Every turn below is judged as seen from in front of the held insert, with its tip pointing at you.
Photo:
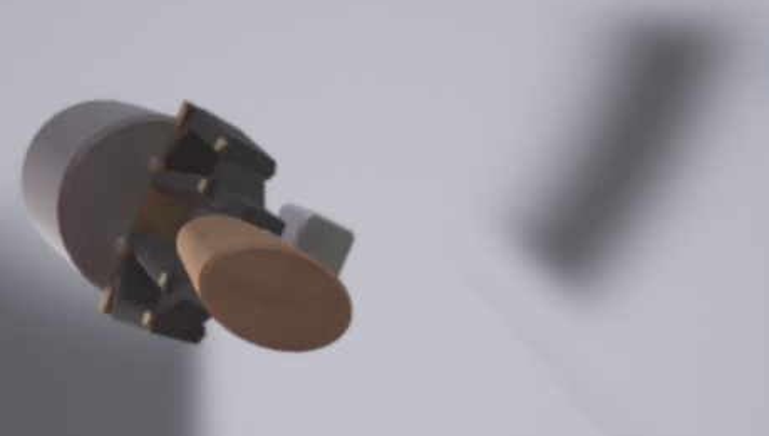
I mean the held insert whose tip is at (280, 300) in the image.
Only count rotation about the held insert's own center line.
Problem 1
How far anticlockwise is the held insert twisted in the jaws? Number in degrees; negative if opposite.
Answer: 3
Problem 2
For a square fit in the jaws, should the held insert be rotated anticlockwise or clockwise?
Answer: Clockwise
